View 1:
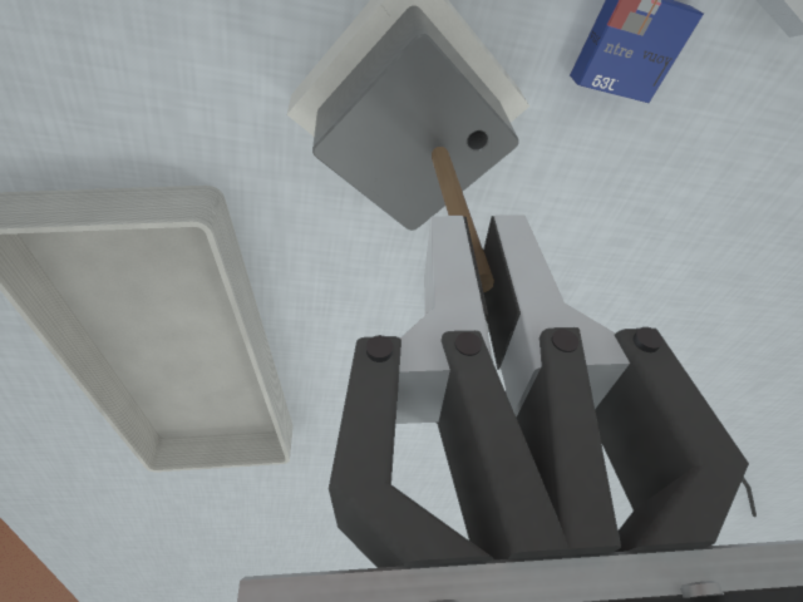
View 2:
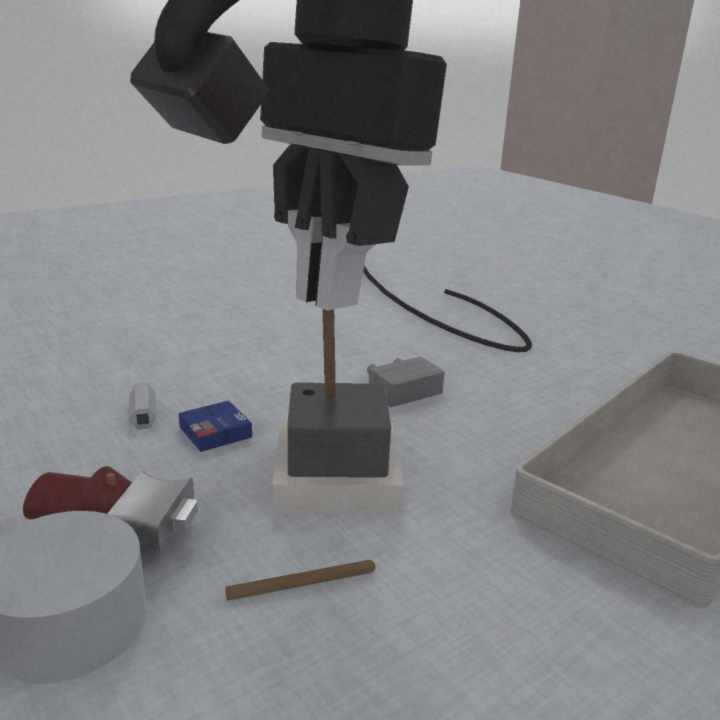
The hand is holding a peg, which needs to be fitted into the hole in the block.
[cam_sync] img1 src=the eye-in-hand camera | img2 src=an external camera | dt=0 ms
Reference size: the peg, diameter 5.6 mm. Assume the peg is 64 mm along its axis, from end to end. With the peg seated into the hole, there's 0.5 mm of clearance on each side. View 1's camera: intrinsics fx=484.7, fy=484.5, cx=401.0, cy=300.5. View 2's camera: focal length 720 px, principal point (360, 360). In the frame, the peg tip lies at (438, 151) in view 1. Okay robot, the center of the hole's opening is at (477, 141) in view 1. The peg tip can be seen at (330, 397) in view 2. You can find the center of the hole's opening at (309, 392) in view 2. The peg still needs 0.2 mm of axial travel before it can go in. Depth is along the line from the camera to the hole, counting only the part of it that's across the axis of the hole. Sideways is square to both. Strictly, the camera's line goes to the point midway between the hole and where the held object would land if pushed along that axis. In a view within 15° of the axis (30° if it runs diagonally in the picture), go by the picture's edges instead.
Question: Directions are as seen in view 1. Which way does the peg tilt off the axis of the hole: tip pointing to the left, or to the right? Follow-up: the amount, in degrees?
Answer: left, 2°
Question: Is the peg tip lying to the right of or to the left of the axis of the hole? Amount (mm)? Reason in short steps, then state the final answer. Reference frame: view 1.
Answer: Tip at (438, 151), hole at (477, 141)
Gap along the axis ≈ 0.2 mm
Pushed straight in, it lands at (438, 151)
Its miss has a component of 40.4 px to the left
Scale that way ≈ 3.24 px/mm
Offset = 40.4 / 3.24 = 12.5 mm
Answer: left, 12.5 mm
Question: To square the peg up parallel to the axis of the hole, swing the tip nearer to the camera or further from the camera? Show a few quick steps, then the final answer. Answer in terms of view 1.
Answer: If it were straight, the peg would be seen about 29° from end-on
It's seen about 28° from end-on
Its tail end leans 29 - 28 = 1° nearer to the camera, so its tip points further from the camera
Answer: nearer
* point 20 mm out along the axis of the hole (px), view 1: (490, 174)
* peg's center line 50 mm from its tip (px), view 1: (469, 246)
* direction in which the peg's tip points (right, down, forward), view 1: [-0.09, -0.68, 0.73]
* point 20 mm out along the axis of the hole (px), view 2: (309, 356)
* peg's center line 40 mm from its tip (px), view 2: (328, 323)
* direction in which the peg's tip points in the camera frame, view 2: [0.00, 0.90, 0.43]
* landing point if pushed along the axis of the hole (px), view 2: (330, 398)
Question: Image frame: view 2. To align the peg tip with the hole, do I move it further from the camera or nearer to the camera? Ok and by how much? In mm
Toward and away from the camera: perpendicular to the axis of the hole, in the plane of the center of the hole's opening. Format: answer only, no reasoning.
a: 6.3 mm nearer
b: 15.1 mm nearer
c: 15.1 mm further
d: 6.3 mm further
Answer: d
